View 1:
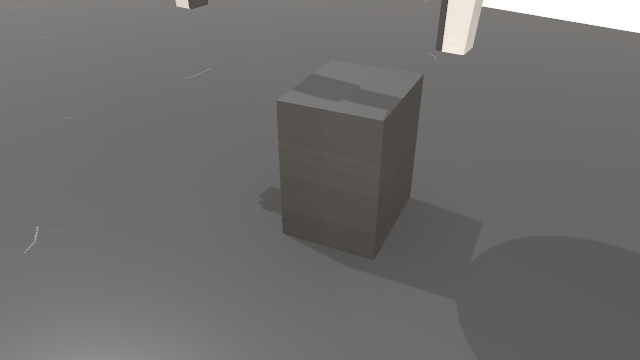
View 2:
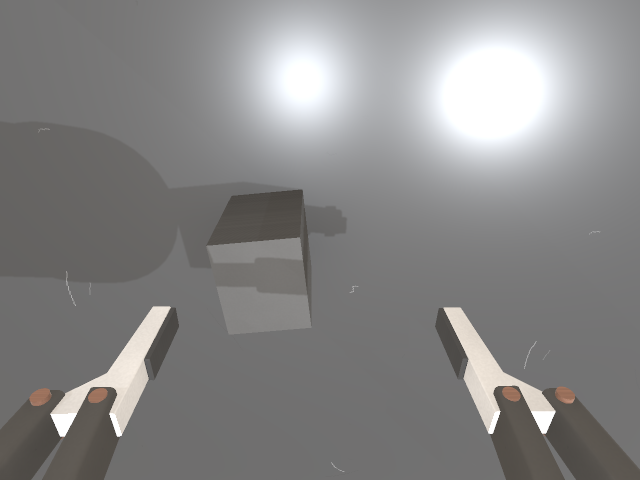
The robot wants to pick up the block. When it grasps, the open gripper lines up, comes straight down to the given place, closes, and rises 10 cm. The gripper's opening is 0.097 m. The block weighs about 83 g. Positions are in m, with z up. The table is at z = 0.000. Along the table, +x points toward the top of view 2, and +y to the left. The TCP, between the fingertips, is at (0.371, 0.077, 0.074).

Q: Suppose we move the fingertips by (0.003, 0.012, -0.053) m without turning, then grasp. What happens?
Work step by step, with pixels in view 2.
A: Open fingertips: (185, 242) and (382, 243)
Their height above the table: 0.020 m
Way in: clear.
The fingers overlap it by 0.035 m from their tips.
Width at the pads: 0.036 m
Once gripped, the pads press on it head-on.
Weight: about 83 g
Center of mass: (268, 256), 0.004 m horizontally from the middle of where it's gripped
The pads can hold that.
Answer: It's held firmly, and lifts cleanly.

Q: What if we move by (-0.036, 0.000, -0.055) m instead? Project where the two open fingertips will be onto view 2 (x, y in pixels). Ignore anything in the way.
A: (219, 305) and (398, 305)

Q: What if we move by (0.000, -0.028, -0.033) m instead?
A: (264, 269) and (477, 270)

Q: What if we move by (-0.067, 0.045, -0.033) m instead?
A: (133, 380) and (317, 379)

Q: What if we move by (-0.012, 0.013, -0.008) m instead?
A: (156, 328) and (396, 328)

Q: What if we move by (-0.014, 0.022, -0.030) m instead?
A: (155, 299) and (367, 299)

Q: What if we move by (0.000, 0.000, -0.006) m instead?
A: (182, 305) and (431, 306)
